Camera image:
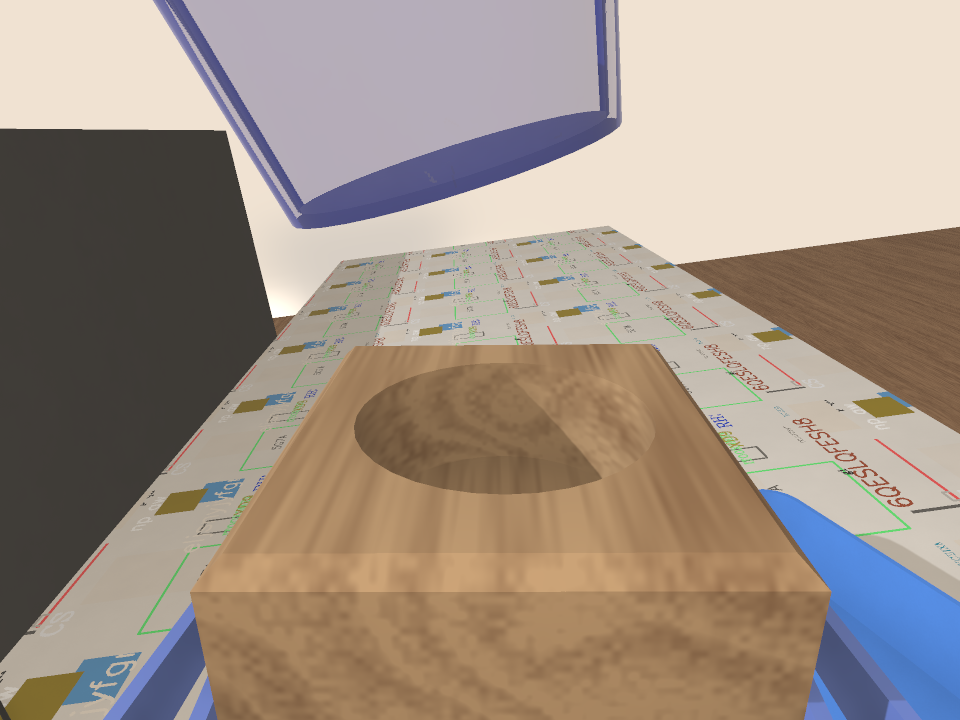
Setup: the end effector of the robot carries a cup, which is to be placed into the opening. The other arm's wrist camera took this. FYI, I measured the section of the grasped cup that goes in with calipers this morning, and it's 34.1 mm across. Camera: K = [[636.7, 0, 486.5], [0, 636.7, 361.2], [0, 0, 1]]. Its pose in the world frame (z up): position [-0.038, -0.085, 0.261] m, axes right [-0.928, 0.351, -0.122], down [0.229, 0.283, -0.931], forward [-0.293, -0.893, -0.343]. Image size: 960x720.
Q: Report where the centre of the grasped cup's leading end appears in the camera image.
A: (454, 169)

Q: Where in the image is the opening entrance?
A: (503, 414)

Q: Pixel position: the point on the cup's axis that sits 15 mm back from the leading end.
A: (405, 7)

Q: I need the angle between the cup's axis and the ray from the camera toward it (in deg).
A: 83.6°

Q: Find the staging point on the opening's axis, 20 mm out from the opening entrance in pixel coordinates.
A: (503, 257)

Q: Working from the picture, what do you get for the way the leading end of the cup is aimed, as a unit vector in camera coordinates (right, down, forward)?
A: [0.28, 0.87, 0.39]

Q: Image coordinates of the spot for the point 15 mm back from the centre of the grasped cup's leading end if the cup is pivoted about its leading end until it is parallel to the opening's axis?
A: (448, 1)

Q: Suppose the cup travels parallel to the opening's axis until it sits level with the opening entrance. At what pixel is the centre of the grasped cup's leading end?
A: (462, 436)

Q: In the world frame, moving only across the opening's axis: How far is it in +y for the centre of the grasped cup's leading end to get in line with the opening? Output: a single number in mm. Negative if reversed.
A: -3.8

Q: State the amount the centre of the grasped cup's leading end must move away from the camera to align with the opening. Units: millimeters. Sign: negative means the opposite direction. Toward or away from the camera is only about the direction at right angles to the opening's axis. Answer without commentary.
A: 5.9

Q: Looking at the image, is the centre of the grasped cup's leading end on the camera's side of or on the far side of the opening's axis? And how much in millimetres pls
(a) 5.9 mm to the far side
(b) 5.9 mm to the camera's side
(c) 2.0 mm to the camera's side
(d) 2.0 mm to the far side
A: b

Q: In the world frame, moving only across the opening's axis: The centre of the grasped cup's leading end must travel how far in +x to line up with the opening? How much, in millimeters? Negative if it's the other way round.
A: -6.9

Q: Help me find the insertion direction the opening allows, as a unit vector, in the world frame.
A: [0.10, -0.04, -0.99]

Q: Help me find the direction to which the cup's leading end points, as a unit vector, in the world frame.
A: [-0.18, -0.01, -0.98]

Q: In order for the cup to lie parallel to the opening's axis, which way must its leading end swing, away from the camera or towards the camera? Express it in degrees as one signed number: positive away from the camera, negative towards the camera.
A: -3.7

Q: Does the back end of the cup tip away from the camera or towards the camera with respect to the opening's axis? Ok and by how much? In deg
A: towards, 3.7°

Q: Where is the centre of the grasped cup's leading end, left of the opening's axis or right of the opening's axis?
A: left

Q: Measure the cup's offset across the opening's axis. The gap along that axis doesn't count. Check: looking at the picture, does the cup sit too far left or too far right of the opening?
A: Too far left

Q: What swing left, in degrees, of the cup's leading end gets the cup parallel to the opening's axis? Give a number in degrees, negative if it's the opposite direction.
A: 15.6

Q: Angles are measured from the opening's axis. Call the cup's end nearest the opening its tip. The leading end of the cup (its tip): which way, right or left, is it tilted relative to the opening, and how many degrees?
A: Right, 15.6°
